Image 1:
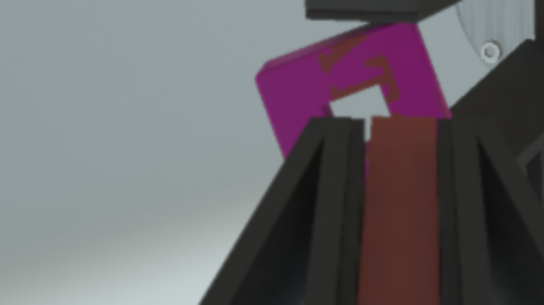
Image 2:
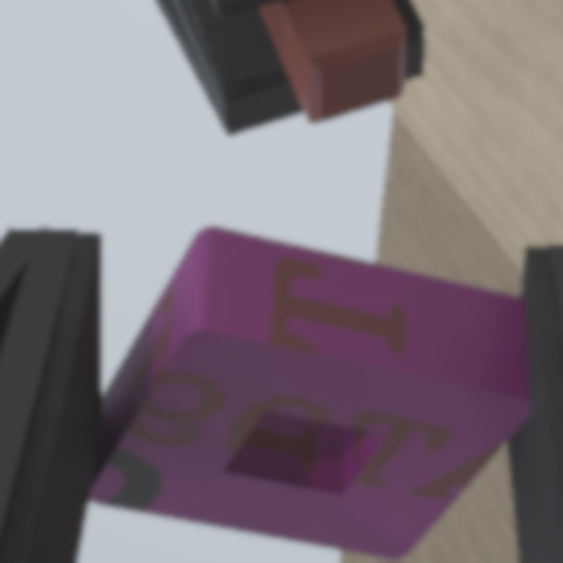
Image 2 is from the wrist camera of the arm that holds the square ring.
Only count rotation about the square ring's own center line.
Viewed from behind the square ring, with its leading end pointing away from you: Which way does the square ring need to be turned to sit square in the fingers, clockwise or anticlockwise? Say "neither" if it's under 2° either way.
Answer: Anticlockwise
